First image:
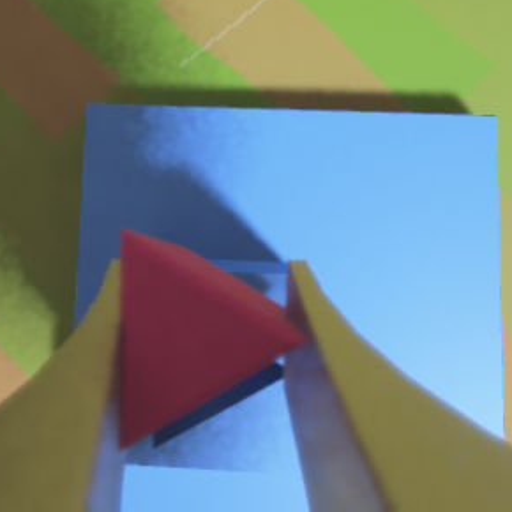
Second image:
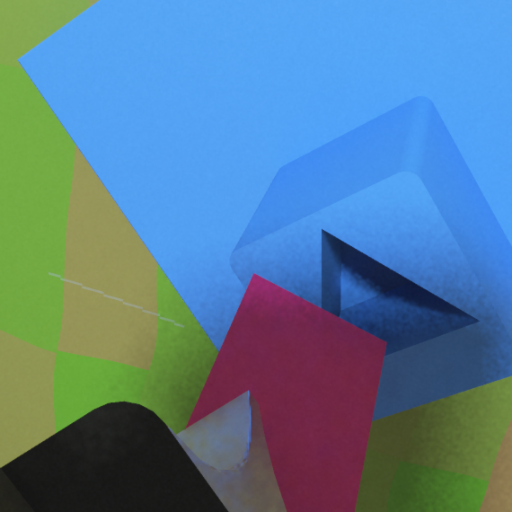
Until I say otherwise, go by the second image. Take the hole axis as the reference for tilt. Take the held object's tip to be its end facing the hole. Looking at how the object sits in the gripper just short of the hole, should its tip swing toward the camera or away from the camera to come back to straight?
Its tip should swing 6° away from the camera.
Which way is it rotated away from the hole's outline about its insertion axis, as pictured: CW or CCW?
CCW
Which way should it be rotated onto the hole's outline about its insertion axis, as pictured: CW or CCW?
CW
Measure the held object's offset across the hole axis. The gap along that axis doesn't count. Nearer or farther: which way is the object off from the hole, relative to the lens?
Farther
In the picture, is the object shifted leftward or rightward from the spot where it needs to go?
It's shifted leftward.
